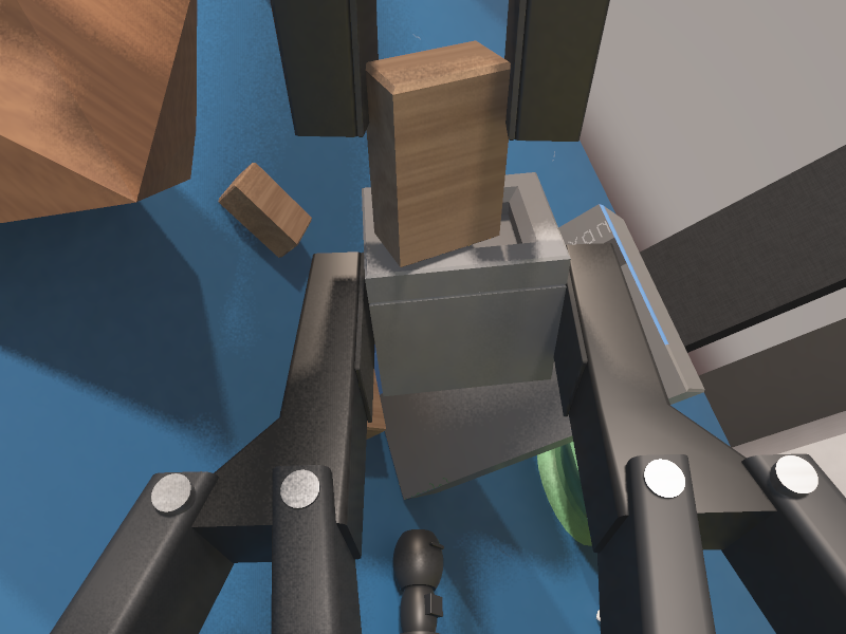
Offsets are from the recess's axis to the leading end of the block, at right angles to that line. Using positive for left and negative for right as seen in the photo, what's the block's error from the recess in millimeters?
+3.3 mm
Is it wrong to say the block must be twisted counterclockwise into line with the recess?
Yes
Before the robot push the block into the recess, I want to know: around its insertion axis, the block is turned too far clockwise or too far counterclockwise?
Too far counterclockwise
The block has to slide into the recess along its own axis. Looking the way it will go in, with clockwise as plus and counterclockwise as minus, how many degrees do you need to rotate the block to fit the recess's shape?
+22°
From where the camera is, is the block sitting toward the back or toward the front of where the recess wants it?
front
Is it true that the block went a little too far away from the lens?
No
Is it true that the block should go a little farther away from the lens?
Yes
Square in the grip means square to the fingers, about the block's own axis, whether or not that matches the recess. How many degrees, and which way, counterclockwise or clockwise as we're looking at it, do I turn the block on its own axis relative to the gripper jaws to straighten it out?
30 degrees clockwise
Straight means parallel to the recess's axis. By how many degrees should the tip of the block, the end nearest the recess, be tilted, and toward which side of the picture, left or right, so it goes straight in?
2° to the right
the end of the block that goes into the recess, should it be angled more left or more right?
right
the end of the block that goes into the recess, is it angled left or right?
left
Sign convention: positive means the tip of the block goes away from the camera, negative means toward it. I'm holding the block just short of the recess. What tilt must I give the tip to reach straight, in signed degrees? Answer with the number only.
2
